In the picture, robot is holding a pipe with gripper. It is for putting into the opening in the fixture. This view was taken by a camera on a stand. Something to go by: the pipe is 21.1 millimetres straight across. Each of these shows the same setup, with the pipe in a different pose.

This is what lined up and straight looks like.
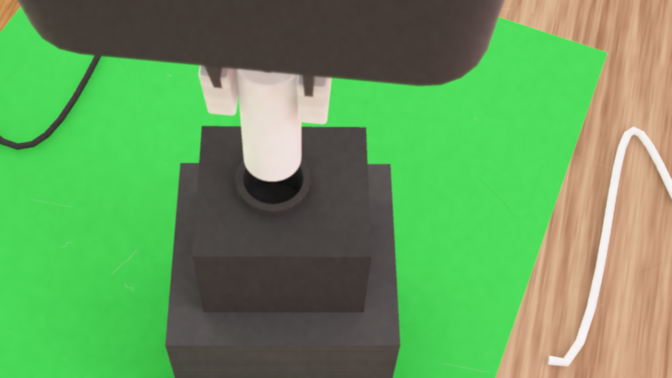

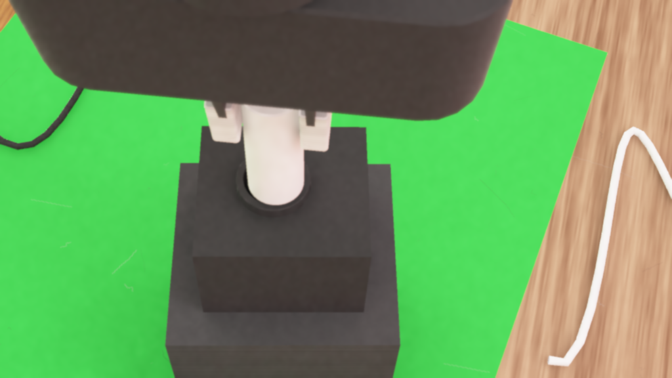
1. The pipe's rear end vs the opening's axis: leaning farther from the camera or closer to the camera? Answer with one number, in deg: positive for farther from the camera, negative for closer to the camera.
0
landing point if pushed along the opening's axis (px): (276, 182)

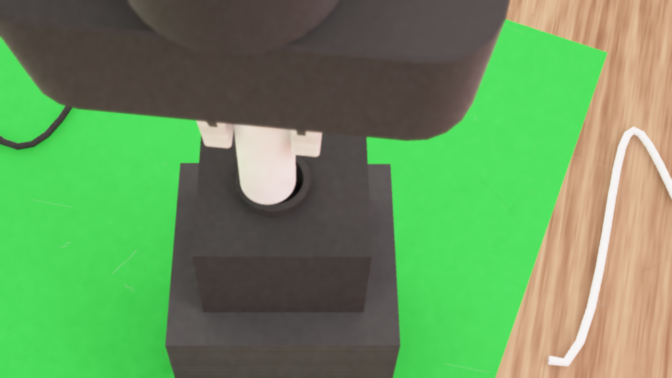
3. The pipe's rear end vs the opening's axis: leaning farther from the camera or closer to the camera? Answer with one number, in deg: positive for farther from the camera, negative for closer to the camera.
-3
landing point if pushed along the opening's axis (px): (268, 180)

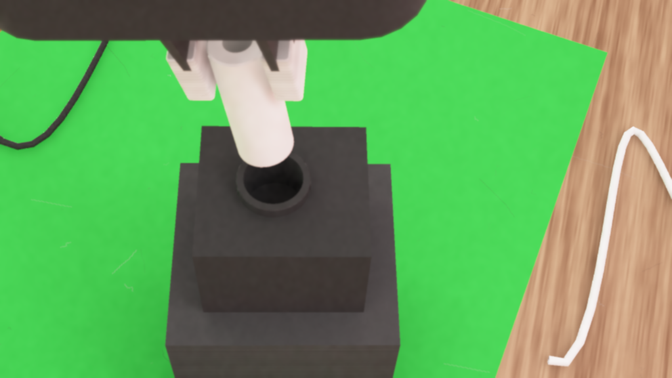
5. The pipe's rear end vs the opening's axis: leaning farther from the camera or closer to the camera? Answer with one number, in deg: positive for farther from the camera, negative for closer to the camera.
+3
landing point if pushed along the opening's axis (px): (266, 163)

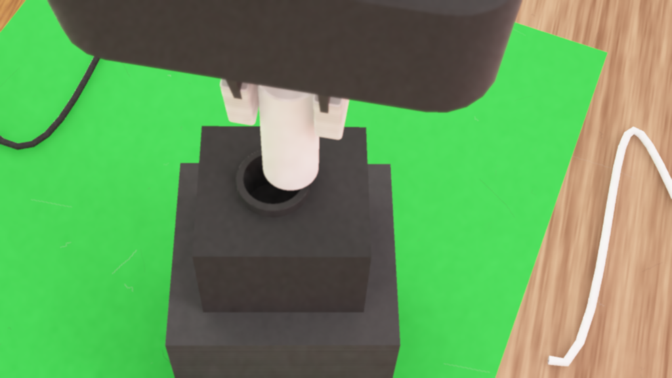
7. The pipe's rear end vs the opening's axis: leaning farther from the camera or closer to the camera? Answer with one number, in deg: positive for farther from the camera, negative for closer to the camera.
0
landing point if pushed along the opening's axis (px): (290, 170)

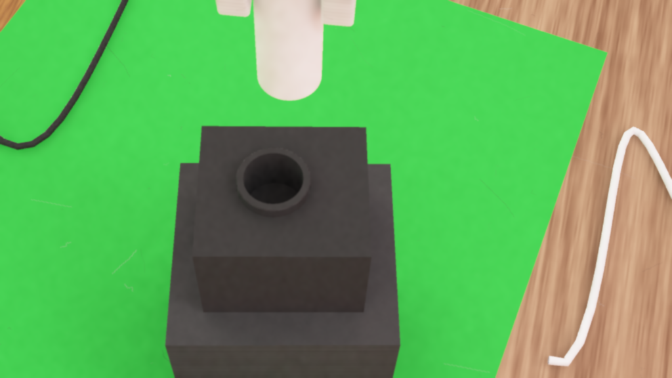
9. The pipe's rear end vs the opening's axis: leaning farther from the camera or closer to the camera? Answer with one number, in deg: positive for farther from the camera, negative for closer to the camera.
0
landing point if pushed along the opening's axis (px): (290, 176)

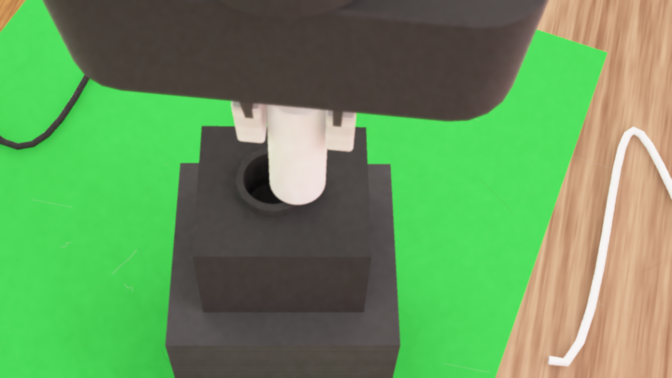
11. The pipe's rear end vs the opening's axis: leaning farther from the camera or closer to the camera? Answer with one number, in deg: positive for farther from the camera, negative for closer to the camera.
0
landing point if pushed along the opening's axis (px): (297, 182)

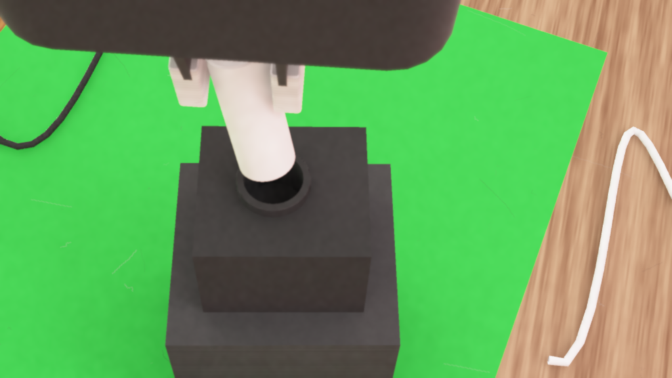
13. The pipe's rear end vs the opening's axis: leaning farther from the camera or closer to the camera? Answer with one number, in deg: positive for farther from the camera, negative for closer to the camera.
+10
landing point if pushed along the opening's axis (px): (267, 177)
